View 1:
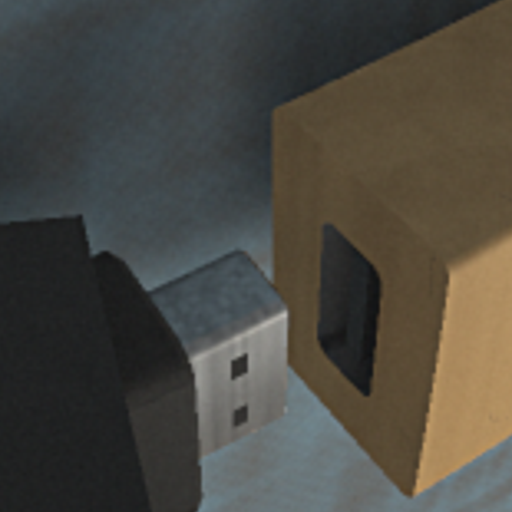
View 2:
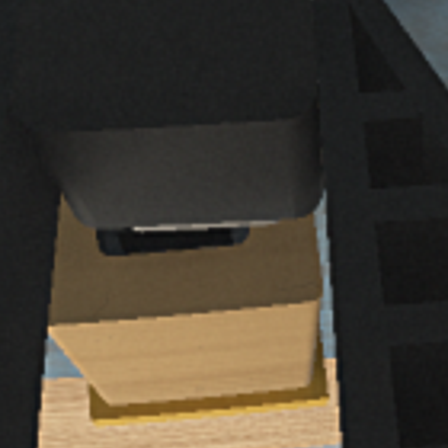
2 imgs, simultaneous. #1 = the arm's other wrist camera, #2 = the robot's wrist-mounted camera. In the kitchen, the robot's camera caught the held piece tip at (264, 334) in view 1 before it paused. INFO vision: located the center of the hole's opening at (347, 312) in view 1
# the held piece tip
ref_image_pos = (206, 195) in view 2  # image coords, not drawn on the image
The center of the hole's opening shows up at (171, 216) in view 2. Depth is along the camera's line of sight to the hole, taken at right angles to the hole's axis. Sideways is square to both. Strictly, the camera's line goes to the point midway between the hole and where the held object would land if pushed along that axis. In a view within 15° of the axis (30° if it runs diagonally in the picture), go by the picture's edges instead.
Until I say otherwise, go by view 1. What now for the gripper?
Swing the held piece's back end 3 degrees toward the camera, pivoting on its tip. Twist it 4 degrees counterclockwise, as seen from its back end. Shift the held piece 1.3 mm down in the image and 3.3 mm away from the camera. Then guide it straight in.
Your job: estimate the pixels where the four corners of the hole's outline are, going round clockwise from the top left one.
(322, 214), (383, 274), (369, 403), (316, 345)
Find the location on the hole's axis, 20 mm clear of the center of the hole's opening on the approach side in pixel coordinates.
(82, 445)
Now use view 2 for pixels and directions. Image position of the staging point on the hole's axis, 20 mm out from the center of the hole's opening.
(149, 136)
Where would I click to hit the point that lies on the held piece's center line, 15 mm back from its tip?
(184, 125)
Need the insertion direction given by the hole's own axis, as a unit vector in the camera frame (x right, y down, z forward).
[0.00, 0.50, 0.87]
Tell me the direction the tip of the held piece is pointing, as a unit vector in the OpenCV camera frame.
[0.04, 0.52, 0.85]
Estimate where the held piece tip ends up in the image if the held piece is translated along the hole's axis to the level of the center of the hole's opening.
(210, 221)
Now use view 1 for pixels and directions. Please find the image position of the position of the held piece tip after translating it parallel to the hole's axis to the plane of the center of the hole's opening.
(357, 286)
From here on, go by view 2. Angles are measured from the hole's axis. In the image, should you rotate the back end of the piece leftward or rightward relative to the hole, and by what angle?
Rightward, 2°
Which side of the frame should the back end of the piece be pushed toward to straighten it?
Right
